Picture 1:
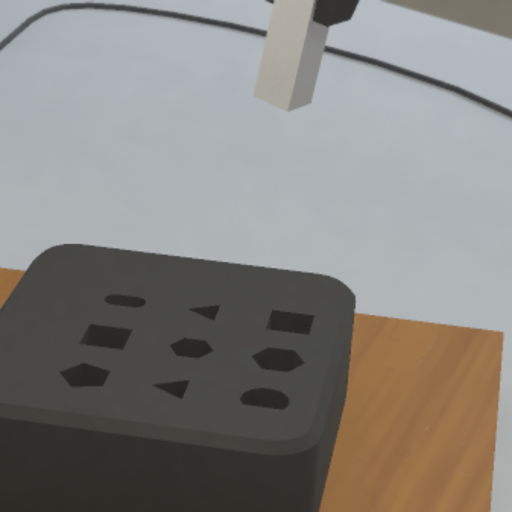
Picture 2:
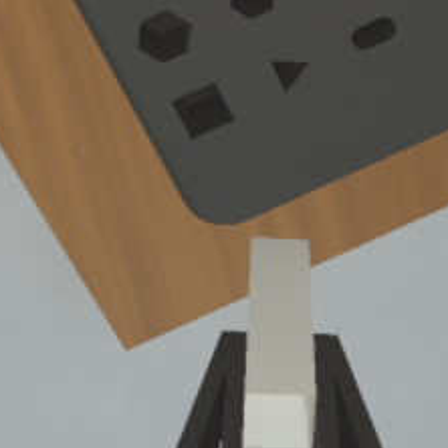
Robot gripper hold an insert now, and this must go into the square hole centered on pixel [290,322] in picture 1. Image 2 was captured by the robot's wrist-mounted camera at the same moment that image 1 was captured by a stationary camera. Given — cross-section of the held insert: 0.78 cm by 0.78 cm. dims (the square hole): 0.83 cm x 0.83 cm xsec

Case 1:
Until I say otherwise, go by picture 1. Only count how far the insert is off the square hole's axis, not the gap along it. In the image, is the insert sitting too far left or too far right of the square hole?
Left
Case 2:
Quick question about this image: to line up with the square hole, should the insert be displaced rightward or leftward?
It should be displaced rightward.
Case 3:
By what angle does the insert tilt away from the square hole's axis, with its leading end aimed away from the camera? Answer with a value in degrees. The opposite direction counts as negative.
+1.4
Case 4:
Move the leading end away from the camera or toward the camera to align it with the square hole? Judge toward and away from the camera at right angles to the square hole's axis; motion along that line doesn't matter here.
Toward
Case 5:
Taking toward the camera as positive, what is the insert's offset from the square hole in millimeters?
-6.4 mm
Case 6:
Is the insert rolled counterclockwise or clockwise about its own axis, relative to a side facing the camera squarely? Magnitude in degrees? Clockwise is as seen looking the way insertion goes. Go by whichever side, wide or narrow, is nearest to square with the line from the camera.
Clockwise, 29.4°
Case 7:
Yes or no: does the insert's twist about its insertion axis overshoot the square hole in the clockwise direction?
Yes
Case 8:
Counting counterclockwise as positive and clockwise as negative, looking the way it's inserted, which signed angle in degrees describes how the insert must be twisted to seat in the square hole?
25.4°
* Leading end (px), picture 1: (282, 99)
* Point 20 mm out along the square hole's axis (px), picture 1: (298, 226)
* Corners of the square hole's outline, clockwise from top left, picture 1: (272, 310), (314, 315), (308, 334), (265, 329)
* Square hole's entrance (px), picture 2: (203, 110)
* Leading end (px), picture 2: (278, 262)
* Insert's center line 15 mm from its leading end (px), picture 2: (278, 337)
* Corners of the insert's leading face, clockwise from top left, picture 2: (251, 237), (308, 239), (305, 286), (249, 284)
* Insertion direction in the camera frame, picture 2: [-0.14, -0.33, 0.93]
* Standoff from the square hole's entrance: 4.21 cm
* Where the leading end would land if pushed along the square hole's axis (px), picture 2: (245, 124)
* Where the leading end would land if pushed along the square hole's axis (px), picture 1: (267, 305)
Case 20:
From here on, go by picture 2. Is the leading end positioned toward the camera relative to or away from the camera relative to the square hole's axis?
Away
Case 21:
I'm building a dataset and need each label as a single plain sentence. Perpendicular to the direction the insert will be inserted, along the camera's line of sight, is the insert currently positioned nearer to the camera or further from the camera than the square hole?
It is positioned further from the camera.
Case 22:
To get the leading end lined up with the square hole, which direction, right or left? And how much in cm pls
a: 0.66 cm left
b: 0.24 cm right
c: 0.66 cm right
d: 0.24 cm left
a
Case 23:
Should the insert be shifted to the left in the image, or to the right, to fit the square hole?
It should be shifted to the left.
